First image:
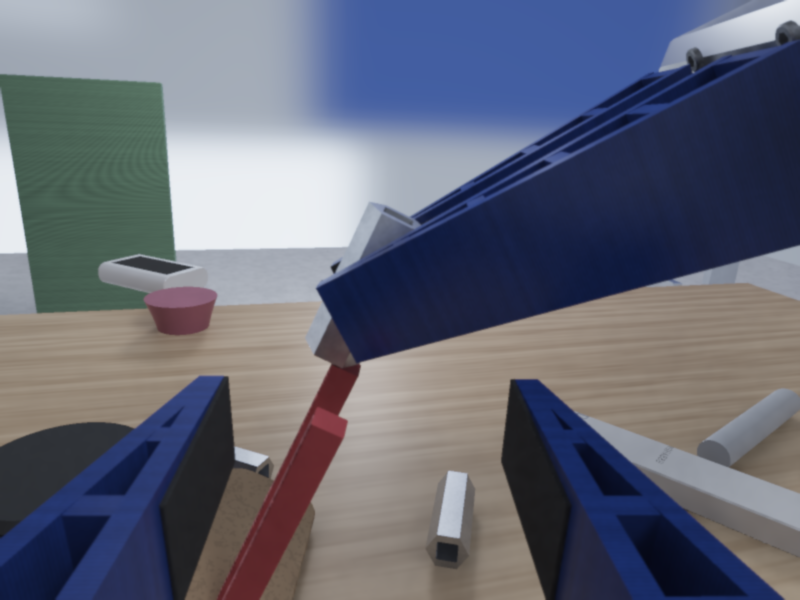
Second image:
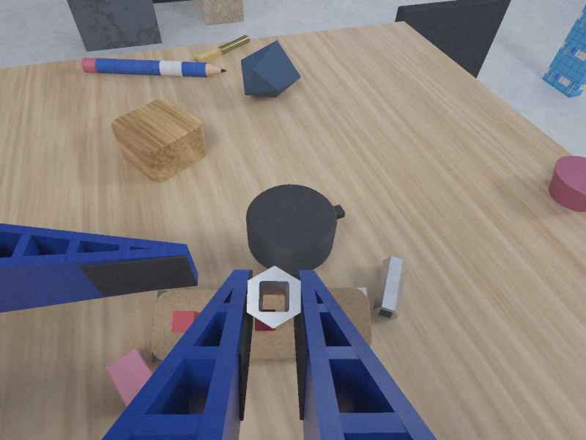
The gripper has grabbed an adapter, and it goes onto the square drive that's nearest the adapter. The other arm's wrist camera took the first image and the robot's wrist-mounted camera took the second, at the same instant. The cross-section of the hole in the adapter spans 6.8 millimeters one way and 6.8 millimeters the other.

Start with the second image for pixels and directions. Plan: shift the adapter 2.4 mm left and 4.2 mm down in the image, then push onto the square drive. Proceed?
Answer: Yes. It's already straight, so go ahead.
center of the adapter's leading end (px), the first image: (332,352)
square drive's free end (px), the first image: (347,364)
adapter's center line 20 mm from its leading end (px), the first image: (369,275)
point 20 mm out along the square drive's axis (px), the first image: (385,287)
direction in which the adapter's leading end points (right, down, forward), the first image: [-0.44, 0.85, 0.29]
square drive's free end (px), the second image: (265,320)
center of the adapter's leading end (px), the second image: (273,306)
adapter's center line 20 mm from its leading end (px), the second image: (273,301)
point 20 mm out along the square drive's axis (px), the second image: (263,317)
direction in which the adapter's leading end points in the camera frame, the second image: [-0.05, 0.28, 0.96]
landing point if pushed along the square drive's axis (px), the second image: (273,306)
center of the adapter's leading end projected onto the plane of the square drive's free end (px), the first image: (331,352)
